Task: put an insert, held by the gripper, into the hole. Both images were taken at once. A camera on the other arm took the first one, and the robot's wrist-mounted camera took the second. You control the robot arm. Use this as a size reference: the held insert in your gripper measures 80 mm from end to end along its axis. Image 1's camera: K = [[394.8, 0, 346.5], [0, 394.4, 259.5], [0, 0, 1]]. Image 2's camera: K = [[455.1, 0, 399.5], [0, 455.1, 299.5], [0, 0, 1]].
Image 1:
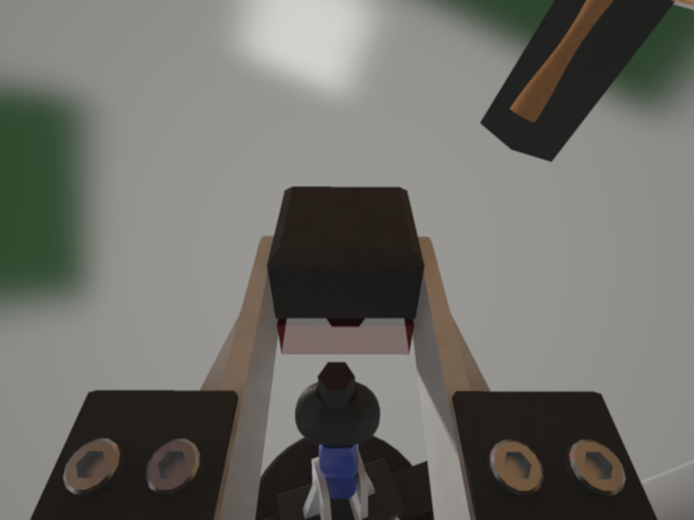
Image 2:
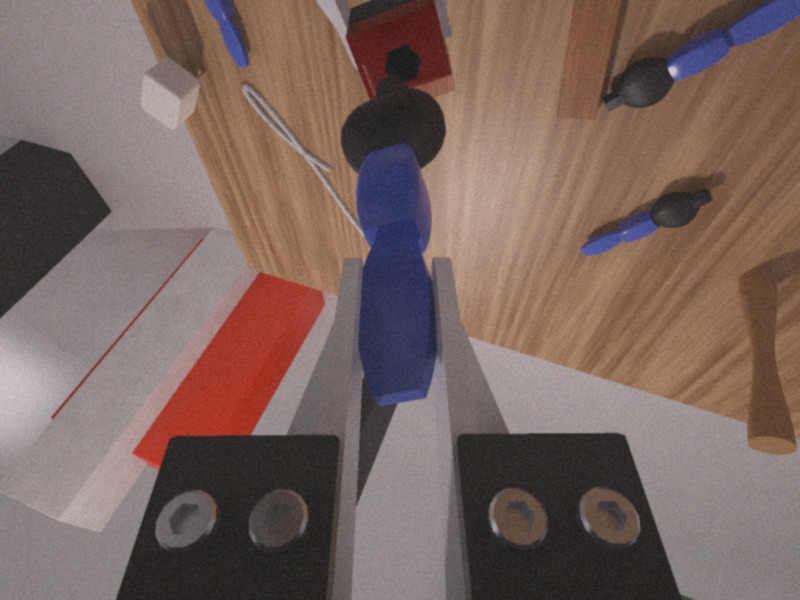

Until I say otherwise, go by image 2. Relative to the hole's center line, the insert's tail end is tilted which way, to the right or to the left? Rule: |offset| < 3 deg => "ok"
ok
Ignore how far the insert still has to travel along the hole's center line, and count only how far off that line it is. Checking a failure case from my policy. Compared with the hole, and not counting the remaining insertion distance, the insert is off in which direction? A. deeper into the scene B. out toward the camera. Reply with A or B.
B
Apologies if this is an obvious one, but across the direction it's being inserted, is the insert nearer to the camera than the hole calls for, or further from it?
nearer
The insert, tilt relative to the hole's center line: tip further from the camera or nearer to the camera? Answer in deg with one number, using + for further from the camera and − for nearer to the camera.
-1
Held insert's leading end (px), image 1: (336, 375)
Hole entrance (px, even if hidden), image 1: (345, 310)
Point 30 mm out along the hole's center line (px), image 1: (345, 389)
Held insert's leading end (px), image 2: (391, 91)
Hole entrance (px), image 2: (402, 65)
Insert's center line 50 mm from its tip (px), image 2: (395, 235)
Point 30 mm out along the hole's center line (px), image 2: (404, 121)
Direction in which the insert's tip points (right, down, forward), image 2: [-0.02, -0.78, 0.63]
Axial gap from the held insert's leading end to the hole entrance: 19.6 mm
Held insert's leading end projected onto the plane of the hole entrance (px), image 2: (392, 57)
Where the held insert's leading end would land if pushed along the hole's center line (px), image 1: (335, 320)
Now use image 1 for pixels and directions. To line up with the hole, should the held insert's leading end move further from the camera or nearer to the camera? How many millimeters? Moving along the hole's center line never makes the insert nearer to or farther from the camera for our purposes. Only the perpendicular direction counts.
Further, 2.7 mm
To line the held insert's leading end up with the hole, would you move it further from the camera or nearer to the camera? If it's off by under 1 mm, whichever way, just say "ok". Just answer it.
Further
